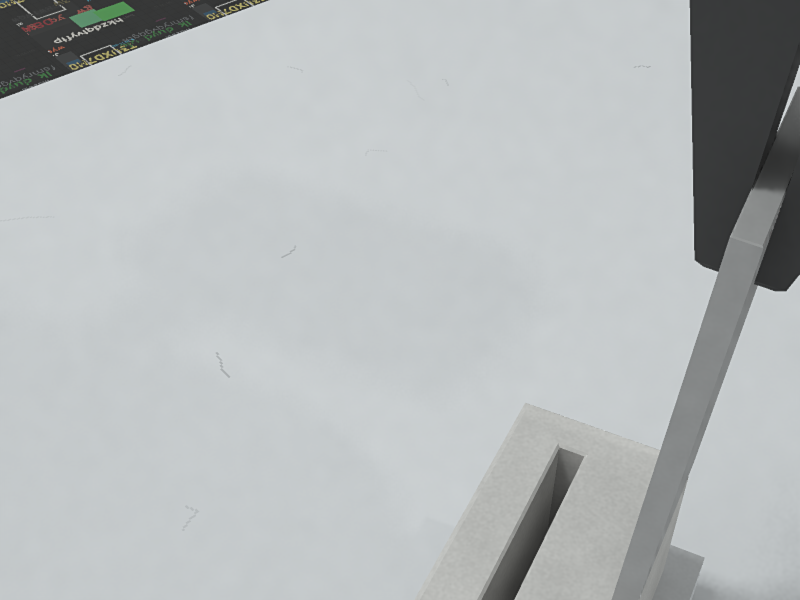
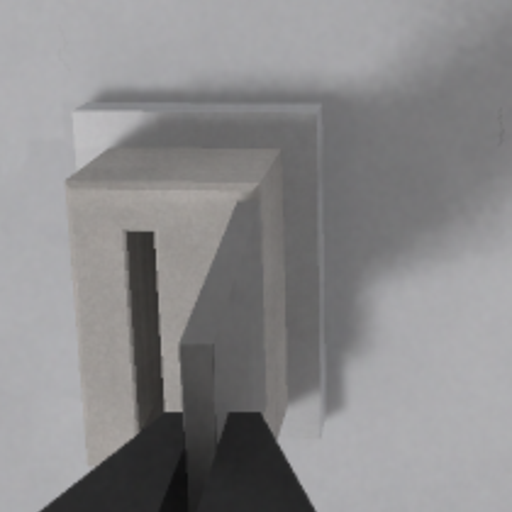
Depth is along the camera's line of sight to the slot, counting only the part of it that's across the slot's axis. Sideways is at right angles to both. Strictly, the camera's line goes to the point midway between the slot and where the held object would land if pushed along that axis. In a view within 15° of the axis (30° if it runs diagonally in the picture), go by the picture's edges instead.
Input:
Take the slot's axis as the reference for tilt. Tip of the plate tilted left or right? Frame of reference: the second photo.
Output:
Left
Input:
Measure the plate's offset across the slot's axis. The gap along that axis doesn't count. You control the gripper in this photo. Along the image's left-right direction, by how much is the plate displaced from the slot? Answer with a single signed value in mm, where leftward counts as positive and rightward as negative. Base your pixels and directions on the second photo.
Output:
-13.1 mm
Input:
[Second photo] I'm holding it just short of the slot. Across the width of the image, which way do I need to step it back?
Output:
To the left.
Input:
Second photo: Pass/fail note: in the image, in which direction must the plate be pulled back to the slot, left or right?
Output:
Left
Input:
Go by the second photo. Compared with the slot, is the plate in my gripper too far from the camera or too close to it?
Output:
It's too close to the camera.
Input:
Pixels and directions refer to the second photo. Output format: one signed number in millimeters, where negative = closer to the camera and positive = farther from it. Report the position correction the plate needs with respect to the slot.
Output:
15.3
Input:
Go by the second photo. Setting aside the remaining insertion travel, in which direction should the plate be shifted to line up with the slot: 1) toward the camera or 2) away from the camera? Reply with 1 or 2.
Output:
2
